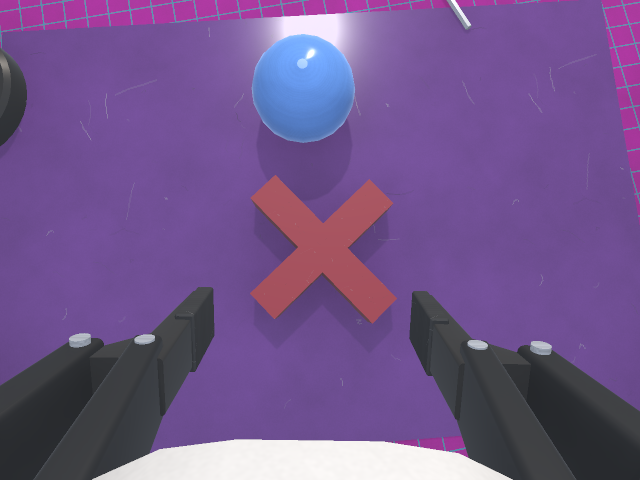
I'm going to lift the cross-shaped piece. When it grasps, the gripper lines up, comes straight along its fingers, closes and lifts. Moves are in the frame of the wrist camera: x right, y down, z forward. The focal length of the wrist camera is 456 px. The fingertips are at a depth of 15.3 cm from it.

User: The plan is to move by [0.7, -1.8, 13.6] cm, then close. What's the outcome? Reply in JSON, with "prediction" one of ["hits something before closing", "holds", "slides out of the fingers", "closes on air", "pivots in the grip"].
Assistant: {"prediction": "holds"}

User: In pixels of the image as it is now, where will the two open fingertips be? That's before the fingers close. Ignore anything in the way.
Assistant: [275, 249] and [379, 252]

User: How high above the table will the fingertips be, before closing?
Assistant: 1.5 cm

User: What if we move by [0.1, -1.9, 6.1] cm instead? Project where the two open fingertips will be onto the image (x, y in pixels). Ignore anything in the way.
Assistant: [247, 251] and [387, 254]

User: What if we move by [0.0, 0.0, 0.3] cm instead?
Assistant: [216, 310] and [408, 313]
